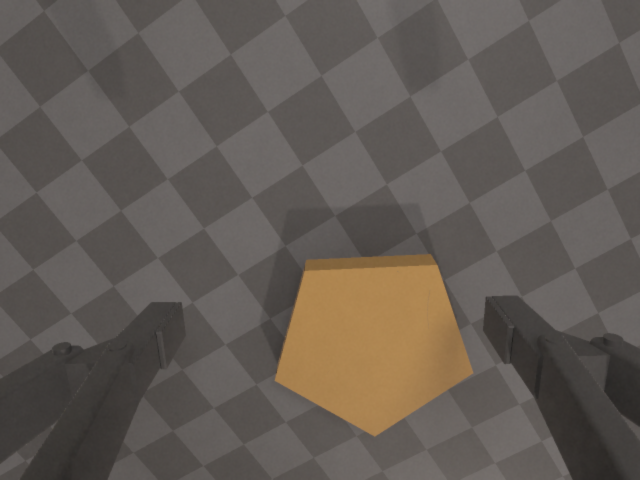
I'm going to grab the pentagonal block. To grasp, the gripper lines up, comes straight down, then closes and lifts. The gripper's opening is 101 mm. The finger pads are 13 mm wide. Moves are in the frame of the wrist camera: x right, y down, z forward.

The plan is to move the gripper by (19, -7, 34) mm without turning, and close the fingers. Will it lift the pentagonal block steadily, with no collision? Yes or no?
Yes
